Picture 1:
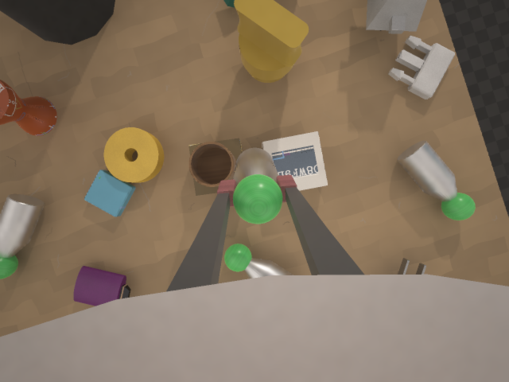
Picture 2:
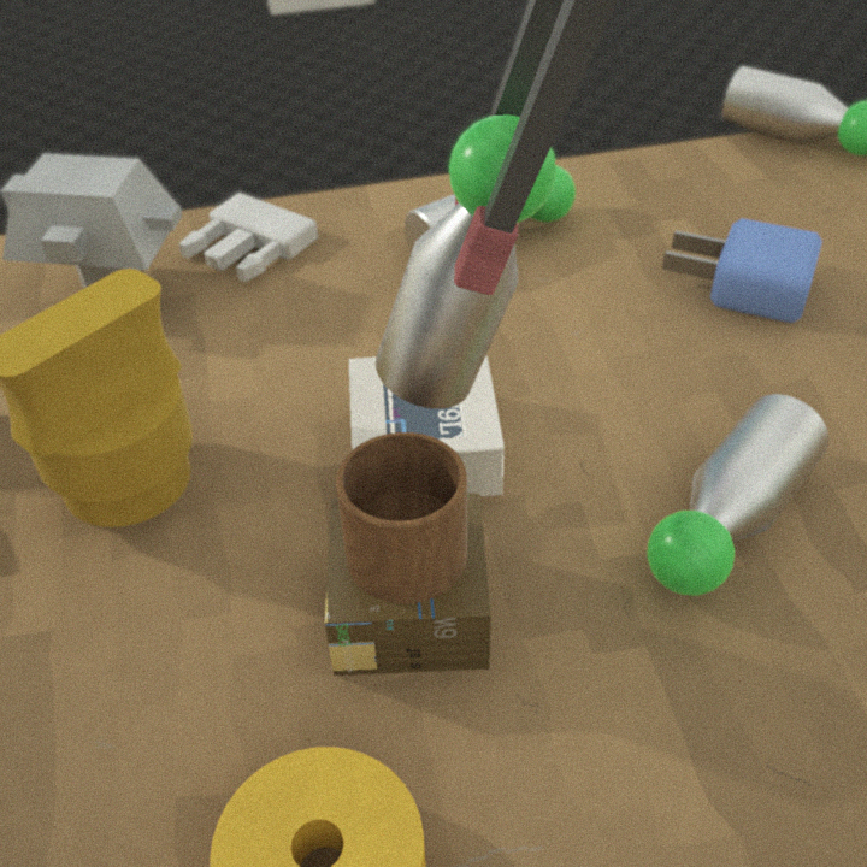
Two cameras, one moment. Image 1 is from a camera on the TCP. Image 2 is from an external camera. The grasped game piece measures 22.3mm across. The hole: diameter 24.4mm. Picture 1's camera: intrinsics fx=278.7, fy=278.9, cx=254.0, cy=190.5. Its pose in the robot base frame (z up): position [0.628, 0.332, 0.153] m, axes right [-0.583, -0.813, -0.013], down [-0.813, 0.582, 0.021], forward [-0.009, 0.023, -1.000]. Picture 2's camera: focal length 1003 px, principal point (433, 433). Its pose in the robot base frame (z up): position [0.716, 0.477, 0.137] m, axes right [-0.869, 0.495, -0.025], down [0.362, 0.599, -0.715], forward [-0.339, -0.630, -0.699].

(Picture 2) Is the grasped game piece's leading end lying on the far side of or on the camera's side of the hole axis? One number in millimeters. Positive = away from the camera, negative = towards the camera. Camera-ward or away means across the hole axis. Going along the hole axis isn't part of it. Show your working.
Leading end at (423, 374), hole at (401, 476)
Gap along the axis ≈ 5.2 mm
Pushed straight in, it lands at (423, 392)
Its miss has a component of 82.6 px away from the camera
Scale that way ≈ 3.21 px/mm
Offset = 82.6 / 3.21 = 25.7 mm
Answer: 25.7
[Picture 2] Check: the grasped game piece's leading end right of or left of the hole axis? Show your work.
Leading end at (423, 374), hole at (401, 476)
Gap along the axis ≈ 5.2 mm
Pushed straight in, it lands at (423, 392)
Its miss has a component of 27.0 px right
Scale that way ≈ 4.6 px/mm
Offset = 27.0 / 4.6 = 5.9 mm
Answer: right
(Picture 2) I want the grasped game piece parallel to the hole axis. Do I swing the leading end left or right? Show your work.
Leading end at (423, 374)
20 mm back along its center line: (449, 305)
If it were straight, that would be at (419, 302)
The difference has a component of 29.8 px right
At about 4.78 px/mm, that's 29.8 / 4.78 = 6.2 mm
Its rear end leans asin(6.2 / 20) = 18° that way, so its leading end points left
Answer: right
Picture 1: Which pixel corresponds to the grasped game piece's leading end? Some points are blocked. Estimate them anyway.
(254, 166)
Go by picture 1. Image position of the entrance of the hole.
(211, 164)
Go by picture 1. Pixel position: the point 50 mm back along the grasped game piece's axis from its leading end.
(257, 196)
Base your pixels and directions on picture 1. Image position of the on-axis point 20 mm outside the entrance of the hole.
(204, 161)
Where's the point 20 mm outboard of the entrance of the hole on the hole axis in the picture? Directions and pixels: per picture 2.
(396, 405)
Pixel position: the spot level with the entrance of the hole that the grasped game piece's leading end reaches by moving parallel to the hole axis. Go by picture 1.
(254, 167)
